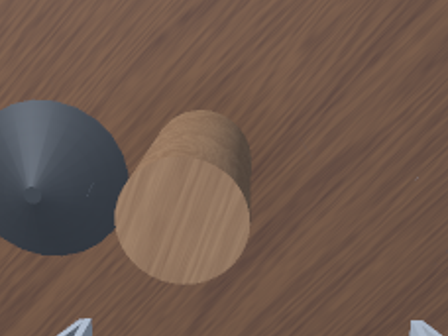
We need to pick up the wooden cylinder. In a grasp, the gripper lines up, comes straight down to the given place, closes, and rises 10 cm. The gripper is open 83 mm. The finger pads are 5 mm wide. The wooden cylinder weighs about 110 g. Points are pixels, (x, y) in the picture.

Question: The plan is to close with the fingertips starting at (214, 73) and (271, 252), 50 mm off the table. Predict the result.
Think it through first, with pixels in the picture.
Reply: Way in: clear.
The fingers overlap it by 49 mm from their tips.
They only catch its edge, so the first finger pushes it aside.
Answer: A finger catches its edge, and pushes it aside.
